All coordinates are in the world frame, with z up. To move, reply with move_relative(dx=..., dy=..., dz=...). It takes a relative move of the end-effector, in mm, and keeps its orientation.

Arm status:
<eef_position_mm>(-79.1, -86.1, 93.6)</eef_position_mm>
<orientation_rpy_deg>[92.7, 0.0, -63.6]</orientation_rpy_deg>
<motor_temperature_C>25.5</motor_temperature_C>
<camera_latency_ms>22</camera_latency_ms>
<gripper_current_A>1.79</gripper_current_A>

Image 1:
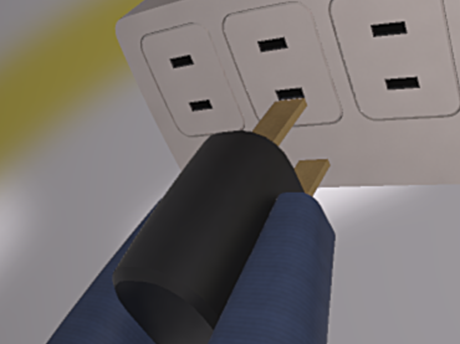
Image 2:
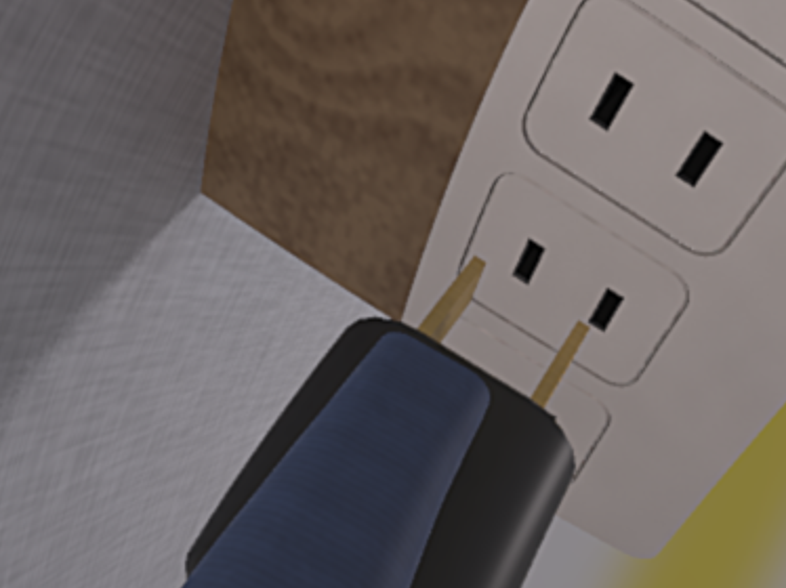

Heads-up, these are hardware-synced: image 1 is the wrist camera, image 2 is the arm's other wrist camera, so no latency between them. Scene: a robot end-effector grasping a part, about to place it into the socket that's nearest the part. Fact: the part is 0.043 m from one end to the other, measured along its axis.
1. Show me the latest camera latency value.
22 ms
